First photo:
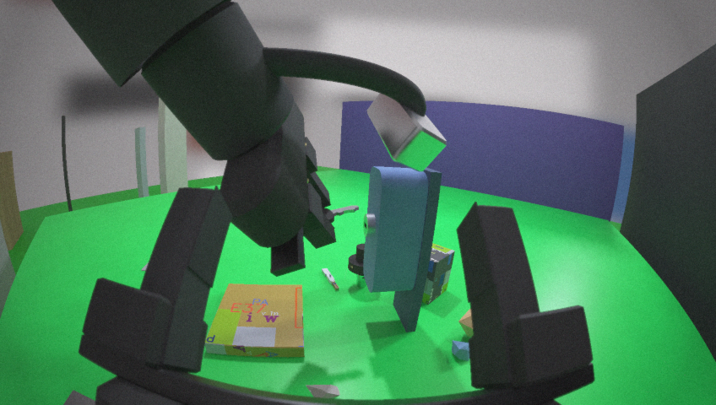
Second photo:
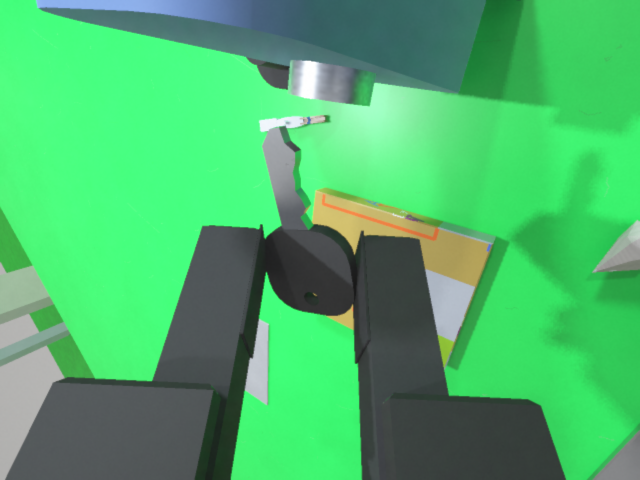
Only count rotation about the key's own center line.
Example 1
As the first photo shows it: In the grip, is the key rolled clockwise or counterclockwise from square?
counterclockwise
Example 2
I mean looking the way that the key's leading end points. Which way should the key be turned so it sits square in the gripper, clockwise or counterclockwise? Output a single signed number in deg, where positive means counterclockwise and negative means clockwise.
-25
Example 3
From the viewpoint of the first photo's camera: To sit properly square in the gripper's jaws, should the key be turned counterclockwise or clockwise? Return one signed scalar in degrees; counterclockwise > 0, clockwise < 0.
-25
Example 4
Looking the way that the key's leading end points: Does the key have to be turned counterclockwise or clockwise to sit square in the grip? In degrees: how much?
clockwise, 25 deg
